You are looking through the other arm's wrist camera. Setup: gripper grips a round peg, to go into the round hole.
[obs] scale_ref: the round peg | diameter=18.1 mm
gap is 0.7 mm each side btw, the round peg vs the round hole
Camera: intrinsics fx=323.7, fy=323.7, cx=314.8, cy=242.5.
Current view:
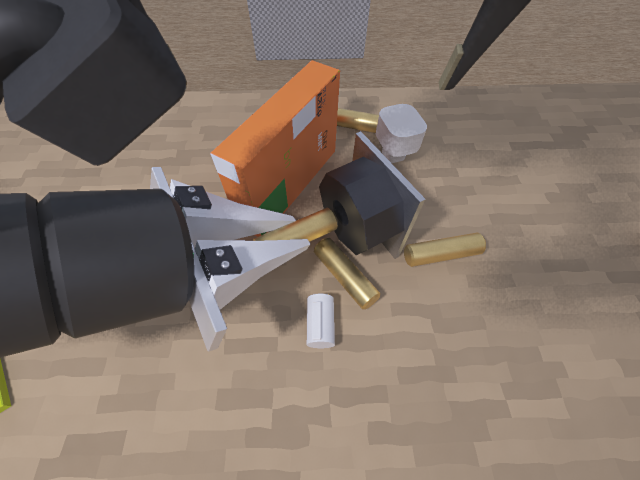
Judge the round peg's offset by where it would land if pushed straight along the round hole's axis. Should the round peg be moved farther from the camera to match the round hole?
No
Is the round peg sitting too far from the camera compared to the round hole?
Yes
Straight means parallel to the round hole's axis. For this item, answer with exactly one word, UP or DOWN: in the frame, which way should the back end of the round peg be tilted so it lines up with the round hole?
DOWN
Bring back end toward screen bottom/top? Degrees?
Toward screen bottom, 2°
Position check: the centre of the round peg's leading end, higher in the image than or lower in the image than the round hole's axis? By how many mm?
Lower, 0.9 mm
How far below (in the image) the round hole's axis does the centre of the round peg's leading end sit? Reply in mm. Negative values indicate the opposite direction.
0.9
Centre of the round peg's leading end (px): x=332, y=218
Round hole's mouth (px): x=340, y=213
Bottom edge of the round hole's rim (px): x=346, y=224
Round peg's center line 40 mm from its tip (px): x=285, y=238
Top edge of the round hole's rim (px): x=334, y=201
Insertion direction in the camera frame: [0.87, -0.43, 0.25]
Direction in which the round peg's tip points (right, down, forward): [0.88, -0.40, 0.27]
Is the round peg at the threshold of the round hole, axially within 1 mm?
No
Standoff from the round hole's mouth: 4.6 mm
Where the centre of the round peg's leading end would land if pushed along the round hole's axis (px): x=337, y=215
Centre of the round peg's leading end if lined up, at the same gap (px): x=335, y=215
